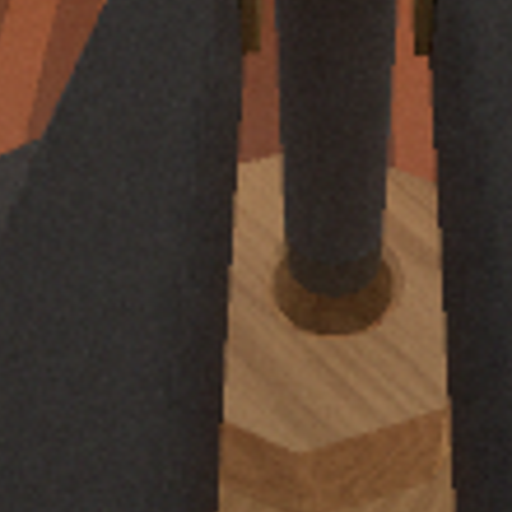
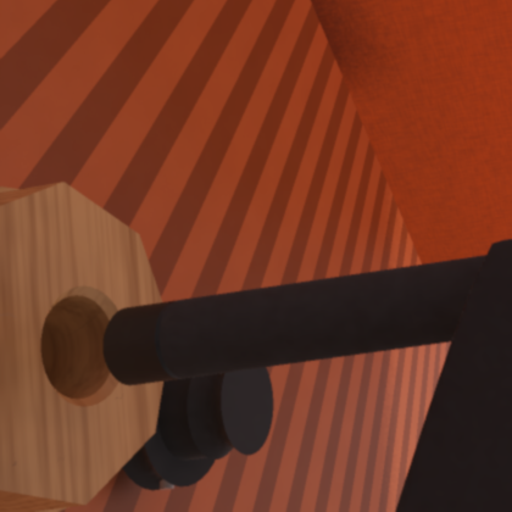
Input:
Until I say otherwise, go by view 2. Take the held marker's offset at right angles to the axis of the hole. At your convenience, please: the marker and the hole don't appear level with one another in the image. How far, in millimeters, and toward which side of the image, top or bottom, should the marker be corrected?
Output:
Toward the top, 2 mm

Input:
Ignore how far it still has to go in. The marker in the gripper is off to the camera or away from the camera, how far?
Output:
To the camera, 1 mm.

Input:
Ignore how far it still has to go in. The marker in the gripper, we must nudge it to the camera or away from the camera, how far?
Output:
Away from the camera, 1 mm.

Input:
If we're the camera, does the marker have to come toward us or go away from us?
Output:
away from us
